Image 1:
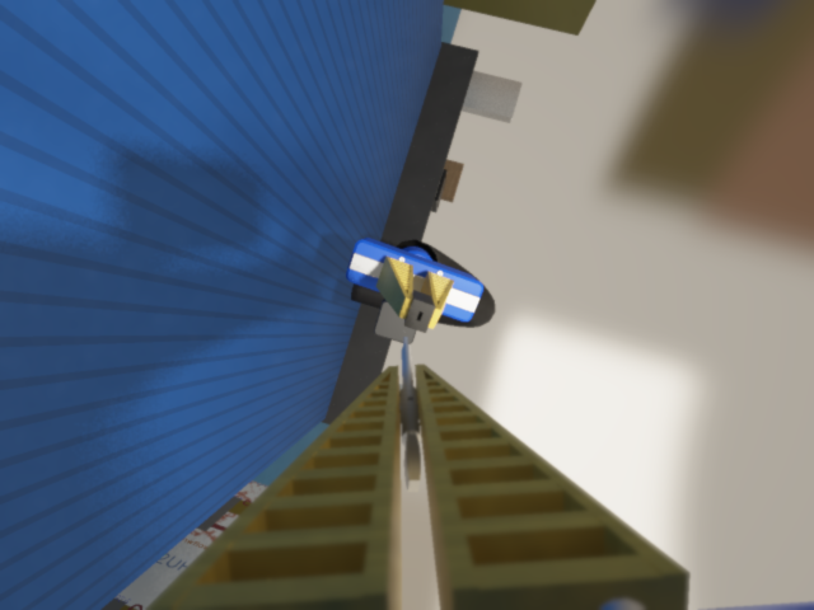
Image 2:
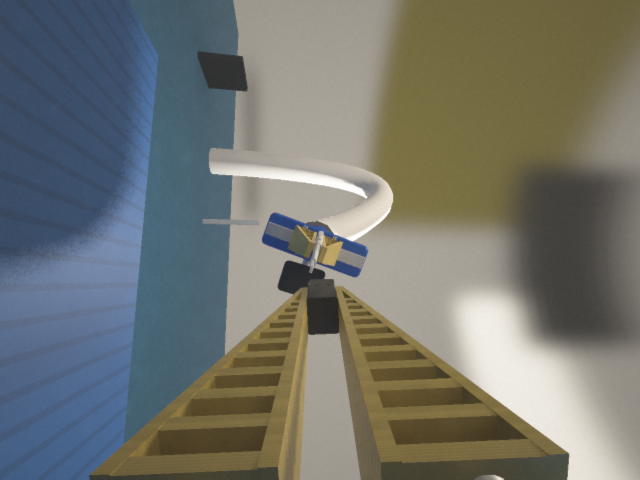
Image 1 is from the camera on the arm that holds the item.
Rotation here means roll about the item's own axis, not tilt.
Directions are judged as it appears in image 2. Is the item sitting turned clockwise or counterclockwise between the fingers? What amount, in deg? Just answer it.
counterclockwise, 9°
